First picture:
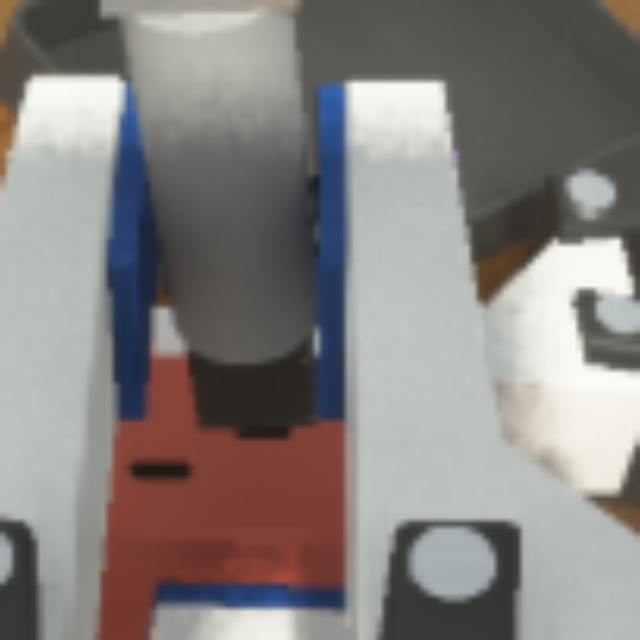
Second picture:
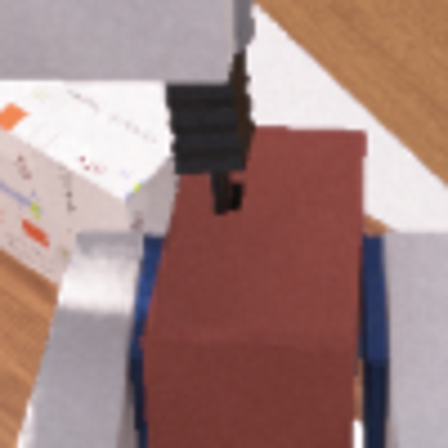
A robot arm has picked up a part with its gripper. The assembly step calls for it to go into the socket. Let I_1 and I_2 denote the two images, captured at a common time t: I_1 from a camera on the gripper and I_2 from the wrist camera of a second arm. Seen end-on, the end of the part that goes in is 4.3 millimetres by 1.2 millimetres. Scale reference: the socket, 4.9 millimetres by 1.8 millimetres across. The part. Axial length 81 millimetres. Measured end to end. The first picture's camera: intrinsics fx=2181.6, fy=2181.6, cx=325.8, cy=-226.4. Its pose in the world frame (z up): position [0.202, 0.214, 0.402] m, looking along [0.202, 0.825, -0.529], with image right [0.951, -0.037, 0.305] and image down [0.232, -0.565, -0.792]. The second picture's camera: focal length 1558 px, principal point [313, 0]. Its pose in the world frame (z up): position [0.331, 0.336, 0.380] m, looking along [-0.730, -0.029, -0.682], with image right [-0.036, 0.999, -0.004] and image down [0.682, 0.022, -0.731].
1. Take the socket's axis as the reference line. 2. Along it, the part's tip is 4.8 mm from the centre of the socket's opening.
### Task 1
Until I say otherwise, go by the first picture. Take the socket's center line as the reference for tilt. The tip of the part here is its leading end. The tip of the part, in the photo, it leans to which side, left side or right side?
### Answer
right
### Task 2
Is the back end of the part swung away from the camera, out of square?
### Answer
No
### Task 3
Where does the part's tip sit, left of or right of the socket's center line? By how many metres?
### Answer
right, 0.008 m
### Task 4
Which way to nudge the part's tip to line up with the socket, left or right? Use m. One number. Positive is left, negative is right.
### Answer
0.008
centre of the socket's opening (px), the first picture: [160, 470]
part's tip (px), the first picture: [263, 432]
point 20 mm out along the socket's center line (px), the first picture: [166, 292]
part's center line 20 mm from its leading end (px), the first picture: [242, 275]
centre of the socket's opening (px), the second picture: [233, 196]
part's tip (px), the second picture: [223, 204]
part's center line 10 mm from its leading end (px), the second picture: [209, 102]
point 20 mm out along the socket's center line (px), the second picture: [229, 11]
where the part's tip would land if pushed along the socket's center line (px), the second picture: [224, 247]
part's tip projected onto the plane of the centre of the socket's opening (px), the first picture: [260, 473]
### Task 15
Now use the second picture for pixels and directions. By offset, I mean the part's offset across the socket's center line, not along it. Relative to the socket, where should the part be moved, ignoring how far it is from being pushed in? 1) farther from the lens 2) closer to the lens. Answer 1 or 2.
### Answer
1
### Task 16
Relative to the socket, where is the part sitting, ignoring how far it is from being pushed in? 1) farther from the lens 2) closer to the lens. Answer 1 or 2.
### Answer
2
